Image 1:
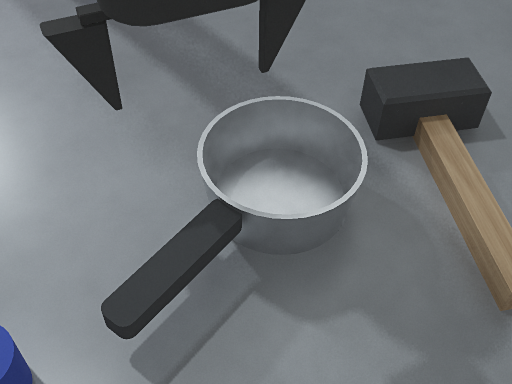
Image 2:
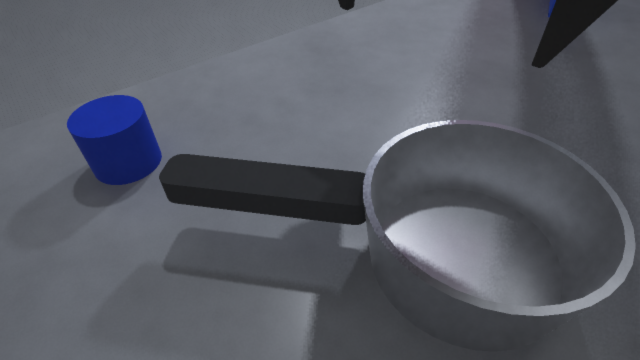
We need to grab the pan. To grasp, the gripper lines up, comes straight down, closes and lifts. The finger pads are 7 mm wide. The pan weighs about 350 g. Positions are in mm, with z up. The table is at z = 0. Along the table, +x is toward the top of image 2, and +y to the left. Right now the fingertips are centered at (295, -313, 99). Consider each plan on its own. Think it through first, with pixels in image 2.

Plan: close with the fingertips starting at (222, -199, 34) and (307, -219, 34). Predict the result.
Open fingertips: (171, 260) and (244, 135)
Their height above the table: 34 mm
Way in: clear.
The fingers overlap it by 9 mm from their tips.
Width at the pads: 21 mm
Once gripped, the pads press on it about 5° from head-on.
Weight: about 350 g
Center of mass: (456, 233), 122 mm horizontally from the middle of where it's gripped
That's more twist than the pads can resist.
Answer: It swings in the fingers, since they grip too far from its center of mass.

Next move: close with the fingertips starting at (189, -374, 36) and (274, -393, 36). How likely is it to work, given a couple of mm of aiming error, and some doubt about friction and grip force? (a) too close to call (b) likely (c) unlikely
Open fingertips: (626, 329) and (574, 167)
Their height above the table: 36 mm
Way in: clear.
The fingers overlap it by 11 mm from their tips.
They meet a corner or a slope.
That's too steep for friction to hold.
Answer: c
